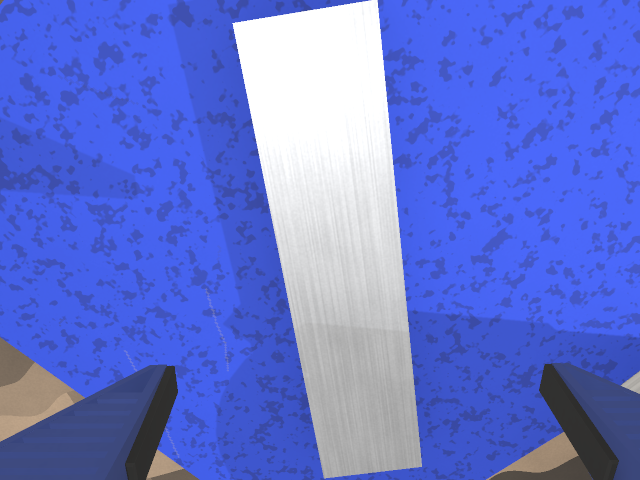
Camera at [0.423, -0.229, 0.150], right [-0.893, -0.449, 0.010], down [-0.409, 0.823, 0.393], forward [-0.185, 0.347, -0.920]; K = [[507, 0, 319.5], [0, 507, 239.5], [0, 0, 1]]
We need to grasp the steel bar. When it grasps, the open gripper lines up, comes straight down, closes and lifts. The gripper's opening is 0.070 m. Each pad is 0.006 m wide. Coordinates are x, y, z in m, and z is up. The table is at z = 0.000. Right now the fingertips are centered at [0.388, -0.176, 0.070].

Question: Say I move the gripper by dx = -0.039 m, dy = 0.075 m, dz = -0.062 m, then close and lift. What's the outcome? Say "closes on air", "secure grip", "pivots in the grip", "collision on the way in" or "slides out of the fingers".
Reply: pivots in the grip
